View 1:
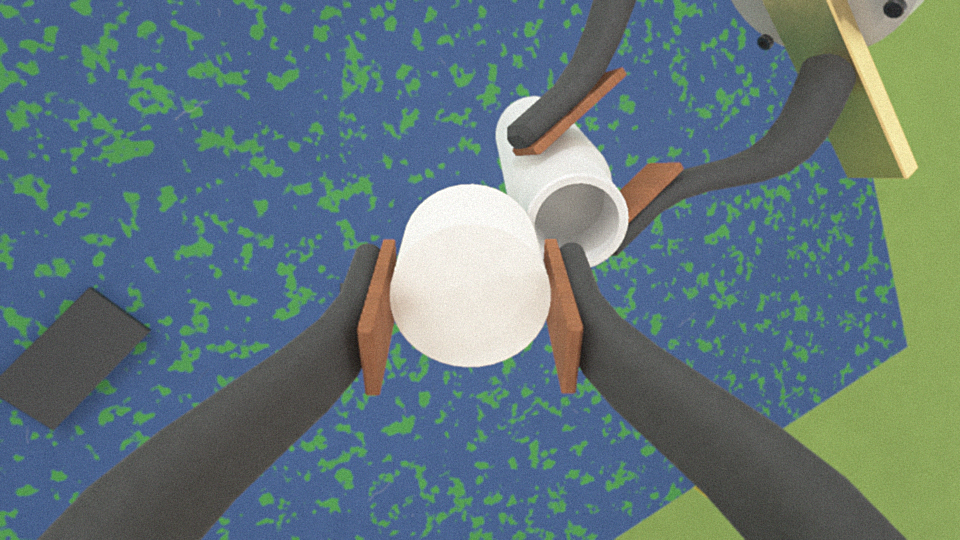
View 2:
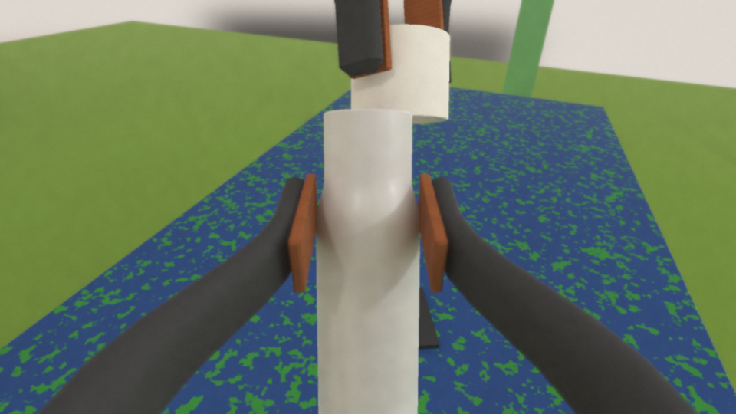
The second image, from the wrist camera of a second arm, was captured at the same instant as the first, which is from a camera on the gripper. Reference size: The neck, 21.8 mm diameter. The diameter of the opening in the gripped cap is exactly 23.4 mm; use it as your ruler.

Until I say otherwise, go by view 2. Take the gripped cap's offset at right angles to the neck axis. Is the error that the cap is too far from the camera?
Yes
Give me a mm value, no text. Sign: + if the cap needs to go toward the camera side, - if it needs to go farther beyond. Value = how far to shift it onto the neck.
21.5
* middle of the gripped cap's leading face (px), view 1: (470, 248)
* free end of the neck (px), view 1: (576, 224)
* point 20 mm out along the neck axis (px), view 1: (596, 263)
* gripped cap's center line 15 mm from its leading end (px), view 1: (470, 279)
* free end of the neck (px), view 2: (368, 113)
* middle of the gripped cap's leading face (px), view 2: (399, 120)
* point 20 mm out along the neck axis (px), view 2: (368, 29)
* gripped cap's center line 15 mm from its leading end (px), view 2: (399, 68)
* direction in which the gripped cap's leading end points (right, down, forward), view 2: [0.00, 0.99, 0.11]
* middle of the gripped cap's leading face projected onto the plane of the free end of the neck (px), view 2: (399, 121)
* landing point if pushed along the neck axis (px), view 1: (470, 248)
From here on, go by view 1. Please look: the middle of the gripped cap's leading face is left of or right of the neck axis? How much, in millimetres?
23.1 mm left
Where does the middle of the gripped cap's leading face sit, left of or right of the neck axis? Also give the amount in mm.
23.1 mm left
